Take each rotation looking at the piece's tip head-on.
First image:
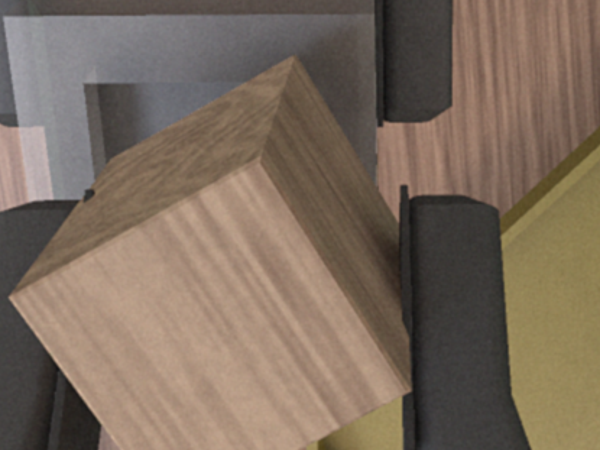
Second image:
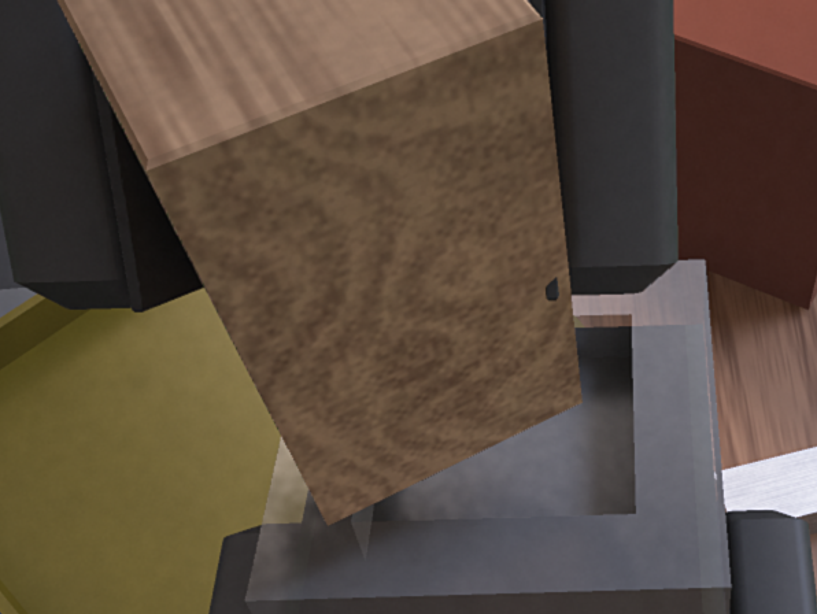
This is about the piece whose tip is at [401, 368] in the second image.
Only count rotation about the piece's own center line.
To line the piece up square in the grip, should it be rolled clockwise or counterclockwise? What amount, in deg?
counterclockwise, 29 degrees
